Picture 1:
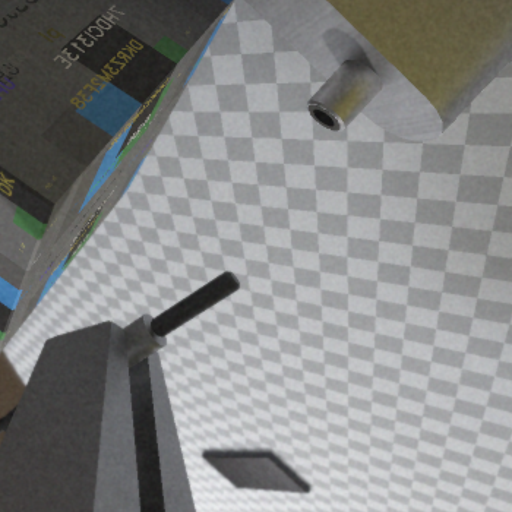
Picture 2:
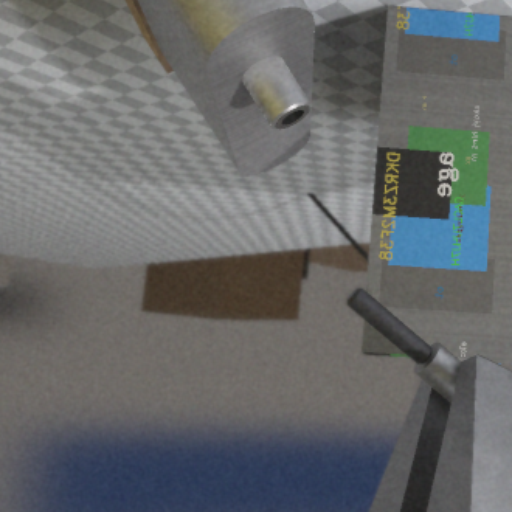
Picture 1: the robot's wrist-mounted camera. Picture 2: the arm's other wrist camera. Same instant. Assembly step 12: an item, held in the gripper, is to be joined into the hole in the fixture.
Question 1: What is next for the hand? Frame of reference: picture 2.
Swing the item's back end 16° to the left and 12° toward the viewer, pivoting on its tip. Move the item 8 mm to the right and 7 mm away from the viewer. Then slide it straight in.
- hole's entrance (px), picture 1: (323, 117)
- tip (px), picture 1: (235, 278)
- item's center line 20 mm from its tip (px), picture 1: (147, 334)
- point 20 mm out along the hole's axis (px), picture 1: (249, 199)
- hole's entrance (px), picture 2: (292, 117)
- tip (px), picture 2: (351, 294)
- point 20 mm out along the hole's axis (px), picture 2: (351, 209)
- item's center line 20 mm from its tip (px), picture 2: (434, 364)
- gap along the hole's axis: 33 mm
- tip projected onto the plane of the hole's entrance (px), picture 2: (245, 129)
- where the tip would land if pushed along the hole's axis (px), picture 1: (370, 132)
